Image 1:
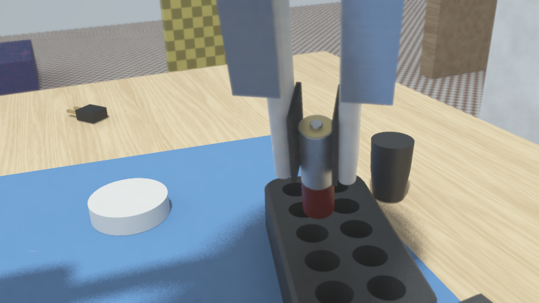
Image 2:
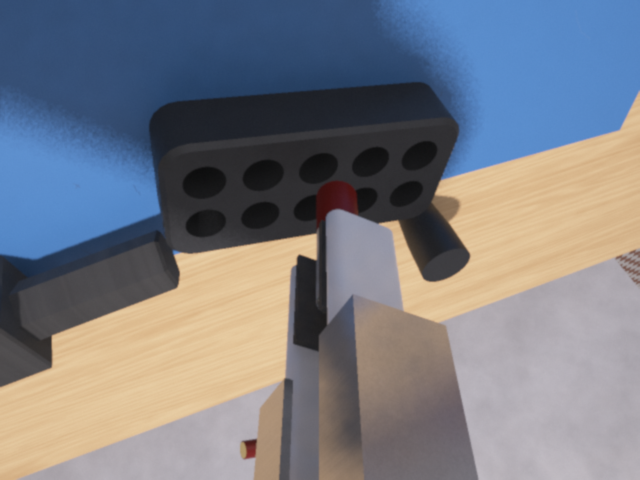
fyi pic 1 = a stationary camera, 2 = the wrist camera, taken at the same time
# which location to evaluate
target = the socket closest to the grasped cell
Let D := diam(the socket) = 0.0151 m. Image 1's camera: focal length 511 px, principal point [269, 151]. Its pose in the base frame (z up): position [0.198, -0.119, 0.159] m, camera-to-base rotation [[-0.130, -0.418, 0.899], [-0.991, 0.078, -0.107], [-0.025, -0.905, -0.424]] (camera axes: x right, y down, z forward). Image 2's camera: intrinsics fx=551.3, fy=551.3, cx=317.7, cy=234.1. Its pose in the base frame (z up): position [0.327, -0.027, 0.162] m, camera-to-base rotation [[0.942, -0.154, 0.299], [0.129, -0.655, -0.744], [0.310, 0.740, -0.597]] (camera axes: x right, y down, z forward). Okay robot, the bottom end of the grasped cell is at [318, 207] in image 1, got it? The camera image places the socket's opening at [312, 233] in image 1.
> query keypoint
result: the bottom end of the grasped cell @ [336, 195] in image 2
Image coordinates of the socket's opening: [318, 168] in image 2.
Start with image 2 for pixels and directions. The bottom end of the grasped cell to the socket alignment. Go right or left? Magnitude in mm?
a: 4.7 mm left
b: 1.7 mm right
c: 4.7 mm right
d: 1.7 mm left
d
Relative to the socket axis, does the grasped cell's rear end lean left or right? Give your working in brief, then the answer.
Leading end at [336, 195]
10 mm back along its center line: [337, 214]
If it were straight, that would be at [346, 216]
The difference has a component of 7.1 px left
At about 2.89 px/mm, that's 7.1 / 2.89 = 2.5 mm
Its rear end leans asin(2.5 / 10) = 14° that way, so its leading end points right
Answer: left
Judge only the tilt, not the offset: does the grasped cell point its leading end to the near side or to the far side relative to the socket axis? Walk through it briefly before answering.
Leading end at [336, 195]
10 mm back along its center line: [337, 214]
If it were straight, that would be at [346, 216]
The difference has a component of 4.1 px to the near side
At about 1.76 px/mm, that's 4.1 / 1.76 = 2.3 mm
Its rear end leans asin(2.3 / 10) = 13° that way, so its leading end points to the far side
Answer: far side
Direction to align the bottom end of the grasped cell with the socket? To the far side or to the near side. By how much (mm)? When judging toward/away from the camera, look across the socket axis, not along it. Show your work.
Image 2: leading end at [336, 195], socket at [318, 168]
Image 1: leading end at [318, 207], socket at [312, 233]
Let g be the gap along the axis, d the offset away from image 2's camera, and s the offset to the right in image 2
s ≈ 1.7 mm
In image 2 it looks 11.5 mm out along the axis: 0.73 g + 0.68 d = 11.5
In image 1 it looks 2.7 mm across the axis (right is positive): 0.79 d - 0.62 s = 2.7
Solving: g = 11.3 mm, d = 4.8 mm
Answer: near side, 4.8 mm
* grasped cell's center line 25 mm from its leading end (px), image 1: [317, 169]
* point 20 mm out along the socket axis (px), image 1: [312, 195]
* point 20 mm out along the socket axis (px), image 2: [336, 207]
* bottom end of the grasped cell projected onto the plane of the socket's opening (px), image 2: [326, 174]
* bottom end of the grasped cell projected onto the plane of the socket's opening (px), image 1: [318, 228]
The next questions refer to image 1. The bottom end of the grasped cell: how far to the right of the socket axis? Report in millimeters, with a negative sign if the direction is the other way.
2.7
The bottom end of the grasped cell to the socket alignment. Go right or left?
left
